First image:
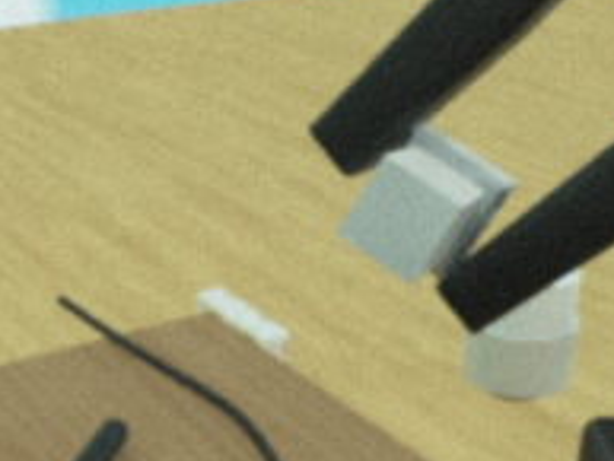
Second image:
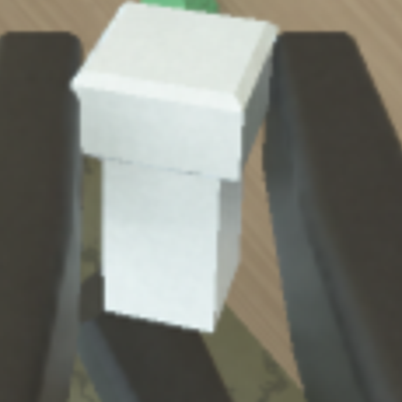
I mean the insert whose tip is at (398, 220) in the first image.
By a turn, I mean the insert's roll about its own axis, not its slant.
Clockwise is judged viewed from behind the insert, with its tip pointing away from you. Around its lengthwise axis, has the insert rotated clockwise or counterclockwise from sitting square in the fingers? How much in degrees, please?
Clockwise, 17 degrees
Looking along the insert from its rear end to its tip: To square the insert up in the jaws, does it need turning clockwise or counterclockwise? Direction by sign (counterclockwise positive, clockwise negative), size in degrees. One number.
17
